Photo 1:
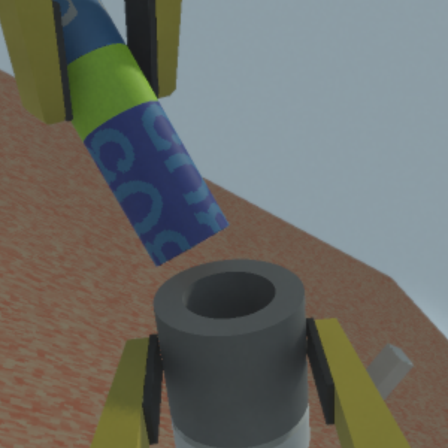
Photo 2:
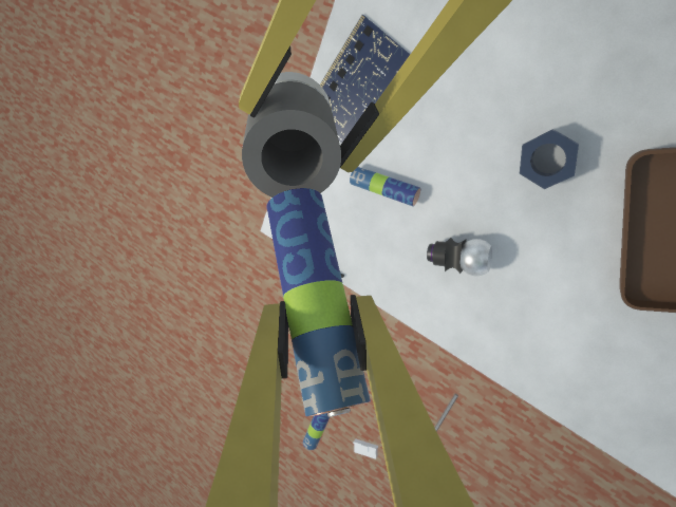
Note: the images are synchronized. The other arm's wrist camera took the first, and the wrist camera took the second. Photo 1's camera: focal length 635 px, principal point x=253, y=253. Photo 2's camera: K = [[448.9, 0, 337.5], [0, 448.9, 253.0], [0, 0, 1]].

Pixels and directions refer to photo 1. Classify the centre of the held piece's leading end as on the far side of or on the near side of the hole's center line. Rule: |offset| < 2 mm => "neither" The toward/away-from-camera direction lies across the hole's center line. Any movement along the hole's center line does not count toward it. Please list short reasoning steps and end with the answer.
Photo 1: tip at x=193, y=246, hole at x=228, y=293
Photo 2: tip at x=294, y=201, hole at x=292, y=158
Let g be the gap along the axis, d the offset away from photo 1's camera, and s the offset to the right in photo 1
s ≈ -6.4 mm
In photo 1 it looks 10.9 mm out along the axis: 0.87 g + 0.5 d + 0.01 s = 10.9
In photo 2 it looks 13.7 mm out along the axis: 0.43 g + 0.77 d - 0.47 s = 13.7
Solving: g = 6.8 mm, d = 10.1 mm
Final answer: far side

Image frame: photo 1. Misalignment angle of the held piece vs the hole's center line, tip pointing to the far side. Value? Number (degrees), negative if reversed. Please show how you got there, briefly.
If it were straight, the held piece would be seen about 65° from end-on
It's seen about 89° from end-on
Its tail end leans 89 - 65 = 24° to the far side, so its tip points to the near side
Final answer: -24

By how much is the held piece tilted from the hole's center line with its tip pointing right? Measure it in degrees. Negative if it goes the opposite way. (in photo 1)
24

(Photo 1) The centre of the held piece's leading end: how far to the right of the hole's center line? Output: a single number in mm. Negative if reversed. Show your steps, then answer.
Tip at x=193, y=246, hole at x=228, y=293
Gap along the axis ≈ 7.0 mm
Pushed straight in, it lands at x=196, y=275
Its miss has a component of 29.9 px left
Scale that way ≈ 4.65 px/mm
Offset = 29.9 / 4.65 = 6.4 mm
Final answer: -6.4

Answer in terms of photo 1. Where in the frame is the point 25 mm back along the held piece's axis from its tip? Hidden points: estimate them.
x=134, y=145

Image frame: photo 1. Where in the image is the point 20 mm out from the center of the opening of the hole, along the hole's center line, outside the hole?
x=220, y=204

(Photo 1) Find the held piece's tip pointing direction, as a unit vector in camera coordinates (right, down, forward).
[0.49, 0.87, 0.08]

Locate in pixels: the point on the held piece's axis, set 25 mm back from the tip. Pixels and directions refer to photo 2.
x=309, y=274

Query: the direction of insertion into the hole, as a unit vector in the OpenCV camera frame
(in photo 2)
[-0.09, -0.61, 0.79]

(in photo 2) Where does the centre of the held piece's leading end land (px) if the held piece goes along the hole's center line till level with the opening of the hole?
x=294, y=191
